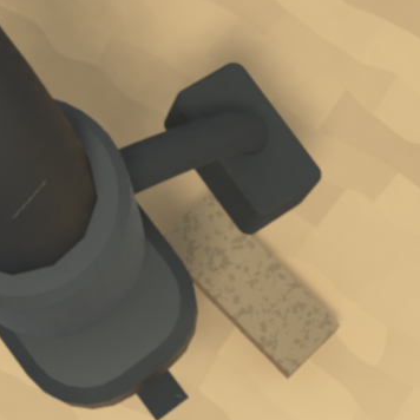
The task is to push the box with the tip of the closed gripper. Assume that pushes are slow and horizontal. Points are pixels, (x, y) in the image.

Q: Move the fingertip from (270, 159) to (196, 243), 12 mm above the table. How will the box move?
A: It slides, and turns counterclockwise by about 25° (seen from above).
